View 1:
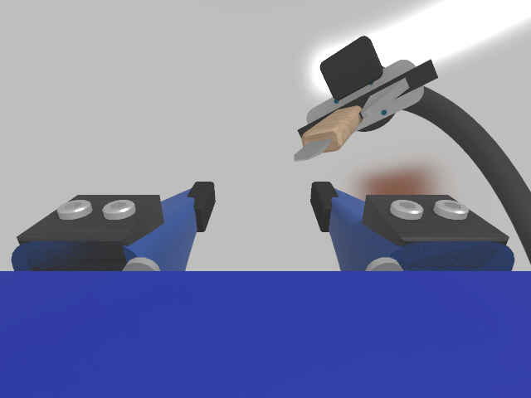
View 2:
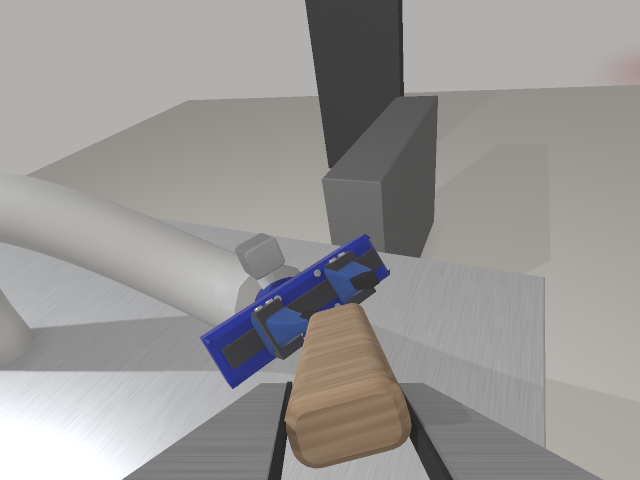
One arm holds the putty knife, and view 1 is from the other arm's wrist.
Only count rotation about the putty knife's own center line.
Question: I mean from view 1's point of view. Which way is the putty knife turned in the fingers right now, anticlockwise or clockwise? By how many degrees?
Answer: Clockwise, 16 deg

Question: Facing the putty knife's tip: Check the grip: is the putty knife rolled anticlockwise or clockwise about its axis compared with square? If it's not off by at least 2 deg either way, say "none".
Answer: Clockwise

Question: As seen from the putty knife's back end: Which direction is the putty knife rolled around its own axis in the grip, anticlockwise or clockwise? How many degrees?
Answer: Anticlockwise, 16 deg
